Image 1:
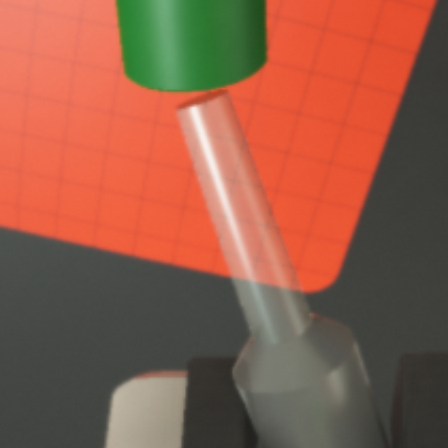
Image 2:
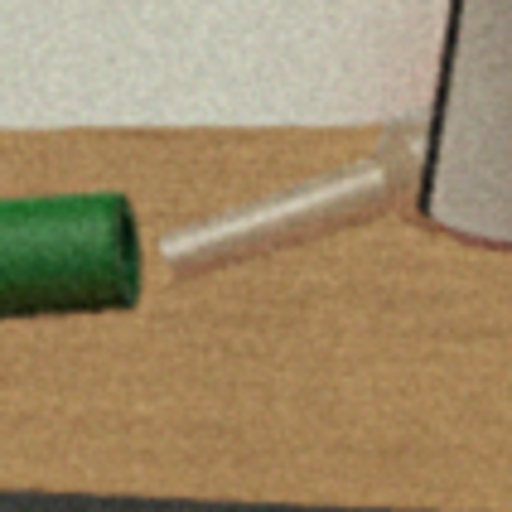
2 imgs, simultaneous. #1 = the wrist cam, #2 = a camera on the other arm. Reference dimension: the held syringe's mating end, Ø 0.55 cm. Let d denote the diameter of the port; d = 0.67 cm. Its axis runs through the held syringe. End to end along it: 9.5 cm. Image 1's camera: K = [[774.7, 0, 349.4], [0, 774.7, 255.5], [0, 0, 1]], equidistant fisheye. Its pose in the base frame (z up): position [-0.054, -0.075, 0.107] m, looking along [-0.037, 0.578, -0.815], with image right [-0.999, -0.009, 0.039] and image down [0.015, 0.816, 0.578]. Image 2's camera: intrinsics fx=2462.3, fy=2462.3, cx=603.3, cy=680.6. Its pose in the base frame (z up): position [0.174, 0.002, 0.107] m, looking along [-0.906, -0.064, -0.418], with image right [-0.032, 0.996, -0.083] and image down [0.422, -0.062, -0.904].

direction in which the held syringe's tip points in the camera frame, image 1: [-0.27, -0.88, -0.40]
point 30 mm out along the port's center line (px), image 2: (454, 226)
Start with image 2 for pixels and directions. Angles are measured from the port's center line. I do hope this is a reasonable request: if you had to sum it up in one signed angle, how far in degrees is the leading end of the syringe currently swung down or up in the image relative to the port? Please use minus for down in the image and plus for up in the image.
-15°
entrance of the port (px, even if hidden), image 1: (195, 66)
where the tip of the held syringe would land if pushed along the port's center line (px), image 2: (131, 262)
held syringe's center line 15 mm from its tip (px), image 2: (320, 207)
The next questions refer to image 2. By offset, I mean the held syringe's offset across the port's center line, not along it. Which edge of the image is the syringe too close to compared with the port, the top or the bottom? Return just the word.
bottom
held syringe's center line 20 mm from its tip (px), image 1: (278, 316)
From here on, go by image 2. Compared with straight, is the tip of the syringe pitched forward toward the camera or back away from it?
The tip is pitched forward toward the camera.
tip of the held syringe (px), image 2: (166, 260)
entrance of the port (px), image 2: (128, 250)
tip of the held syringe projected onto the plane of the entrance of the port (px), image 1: (198, 60)
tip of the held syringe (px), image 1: (201, 99)
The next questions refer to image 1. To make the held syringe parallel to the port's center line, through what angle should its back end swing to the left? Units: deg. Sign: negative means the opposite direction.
14
